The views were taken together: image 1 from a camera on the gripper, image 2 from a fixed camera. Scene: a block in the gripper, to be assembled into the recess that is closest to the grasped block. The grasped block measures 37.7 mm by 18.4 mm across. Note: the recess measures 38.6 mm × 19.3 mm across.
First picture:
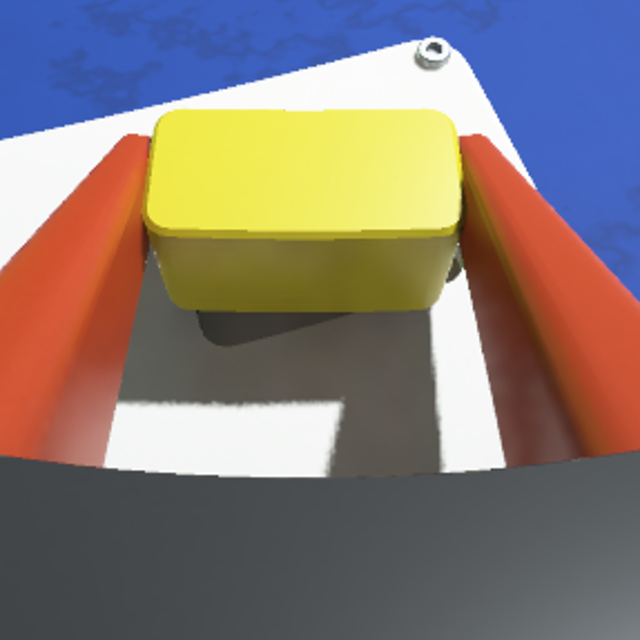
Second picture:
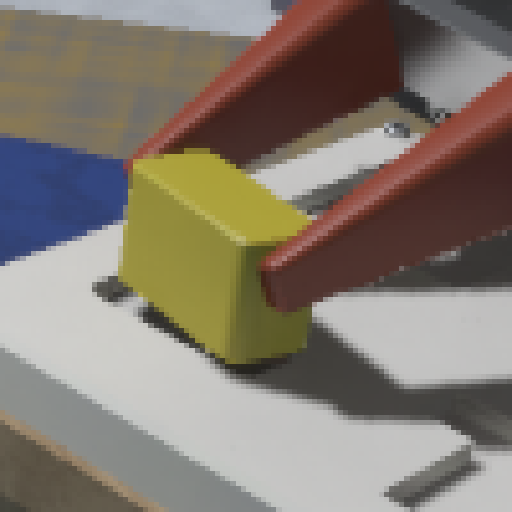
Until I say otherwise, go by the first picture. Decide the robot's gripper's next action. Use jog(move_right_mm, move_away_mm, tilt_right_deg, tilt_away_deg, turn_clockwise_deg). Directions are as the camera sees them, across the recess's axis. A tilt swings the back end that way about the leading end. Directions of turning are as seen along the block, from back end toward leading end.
jog(2.5, 0.4, -3, 0, -16)
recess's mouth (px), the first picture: [322, 258]
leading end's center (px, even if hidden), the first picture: [304, 255]
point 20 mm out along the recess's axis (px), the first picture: [317, 188]
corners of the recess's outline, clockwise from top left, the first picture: [177, 235], [424, 168], [472, 274], [206, 352]
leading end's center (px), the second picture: [209, 313]
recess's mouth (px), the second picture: [197, 318]
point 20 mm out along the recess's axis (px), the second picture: [216, 218]
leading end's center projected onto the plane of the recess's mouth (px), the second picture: [207, 324]
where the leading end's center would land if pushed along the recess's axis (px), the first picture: [305, 261]
